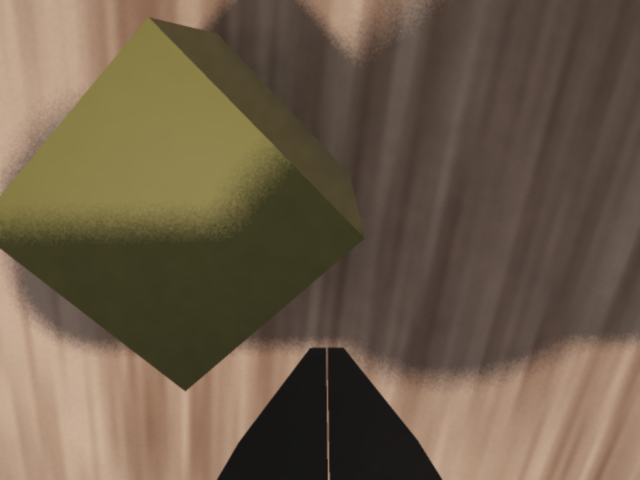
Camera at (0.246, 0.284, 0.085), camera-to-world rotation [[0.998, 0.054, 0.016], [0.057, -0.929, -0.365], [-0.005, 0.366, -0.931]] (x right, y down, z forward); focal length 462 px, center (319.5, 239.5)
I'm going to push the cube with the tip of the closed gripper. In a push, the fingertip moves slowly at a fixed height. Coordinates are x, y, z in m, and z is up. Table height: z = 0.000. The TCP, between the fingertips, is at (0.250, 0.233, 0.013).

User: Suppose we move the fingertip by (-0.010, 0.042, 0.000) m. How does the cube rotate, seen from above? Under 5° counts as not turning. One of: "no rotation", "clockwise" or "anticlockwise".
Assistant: anticlockwise
